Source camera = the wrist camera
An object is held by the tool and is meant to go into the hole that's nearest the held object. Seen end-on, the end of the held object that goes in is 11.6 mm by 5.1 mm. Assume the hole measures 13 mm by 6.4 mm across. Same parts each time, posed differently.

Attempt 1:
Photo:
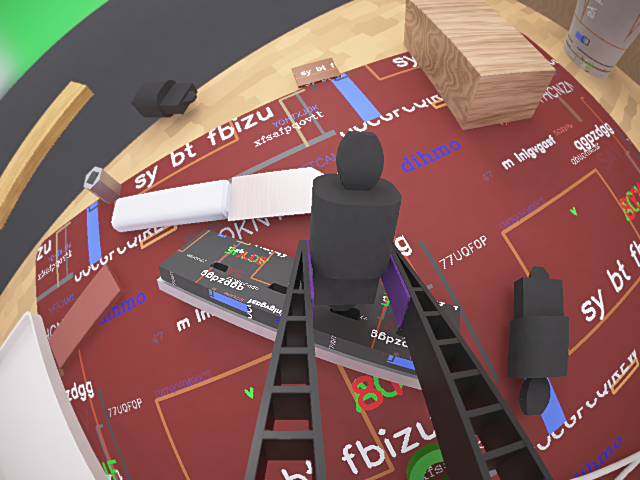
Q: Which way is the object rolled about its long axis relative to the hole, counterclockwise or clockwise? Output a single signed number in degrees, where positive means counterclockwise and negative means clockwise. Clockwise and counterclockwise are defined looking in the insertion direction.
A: 24.5
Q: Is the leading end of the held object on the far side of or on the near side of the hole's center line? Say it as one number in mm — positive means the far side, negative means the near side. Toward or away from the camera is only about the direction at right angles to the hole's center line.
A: 0
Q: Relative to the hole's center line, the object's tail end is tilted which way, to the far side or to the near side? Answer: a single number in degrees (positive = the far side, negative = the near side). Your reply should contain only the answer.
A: 0.5
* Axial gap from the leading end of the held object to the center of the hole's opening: 0 mm

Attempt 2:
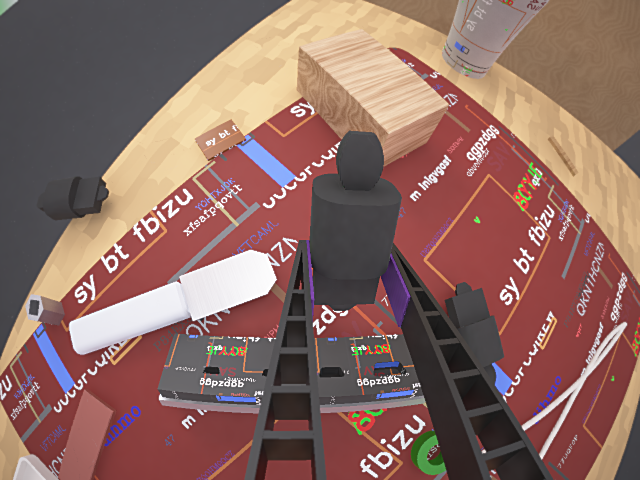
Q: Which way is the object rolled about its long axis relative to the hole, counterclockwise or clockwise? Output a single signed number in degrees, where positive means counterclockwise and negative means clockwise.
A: 0.0
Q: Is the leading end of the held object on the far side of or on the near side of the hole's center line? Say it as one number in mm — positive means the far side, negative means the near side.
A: 0
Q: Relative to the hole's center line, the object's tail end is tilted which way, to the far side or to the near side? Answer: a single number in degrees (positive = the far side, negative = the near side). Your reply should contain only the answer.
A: 0.0
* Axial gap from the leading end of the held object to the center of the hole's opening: 46 mm

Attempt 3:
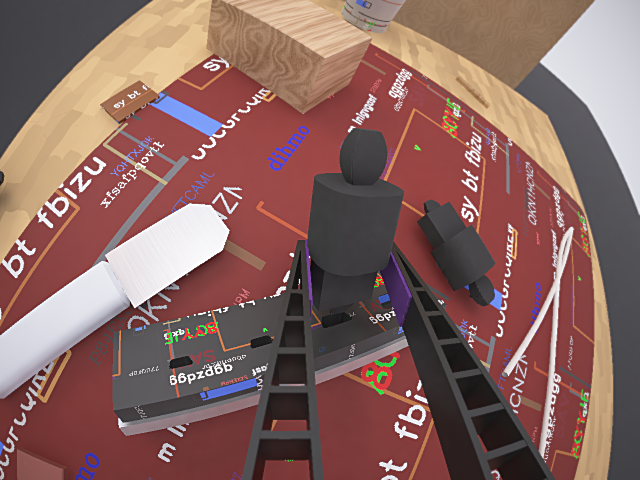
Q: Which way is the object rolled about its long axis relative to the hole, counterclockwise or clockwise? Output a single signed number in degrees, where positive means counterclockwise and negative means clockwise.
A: 0.4
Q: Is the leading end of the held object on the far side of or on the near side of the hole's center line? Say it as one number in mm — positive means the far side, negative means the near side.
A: 3
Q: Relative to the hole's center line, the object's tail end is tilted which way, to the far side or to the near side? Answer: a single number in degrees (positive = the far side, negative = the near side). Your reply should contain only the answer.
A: 4.0
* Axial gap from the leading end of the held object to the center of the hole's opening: 1 mm

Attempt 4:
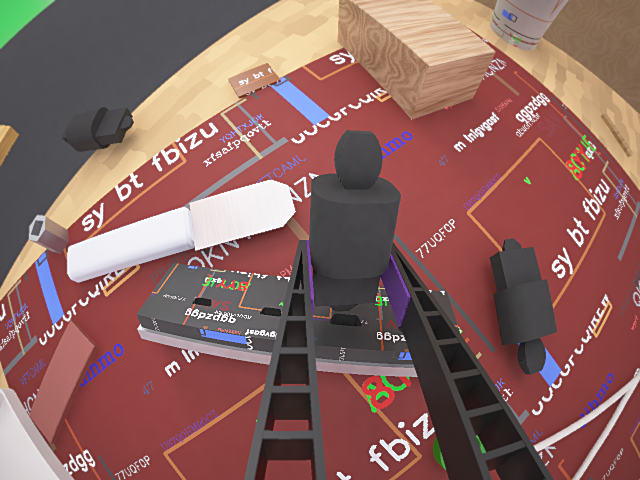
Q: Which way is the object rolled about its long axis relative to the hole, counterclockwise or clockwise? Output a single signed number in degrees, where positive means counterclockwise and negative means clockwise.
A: 12.1
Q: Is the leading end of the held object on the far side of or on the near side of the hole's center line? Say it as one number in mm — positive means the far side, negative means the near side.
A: 3
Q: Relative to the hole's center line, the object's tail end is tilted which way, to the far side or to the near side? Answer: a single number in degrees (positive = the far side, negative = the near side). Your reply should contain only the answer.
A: 0.8
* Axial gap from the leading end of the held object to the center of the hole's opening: 3 mm
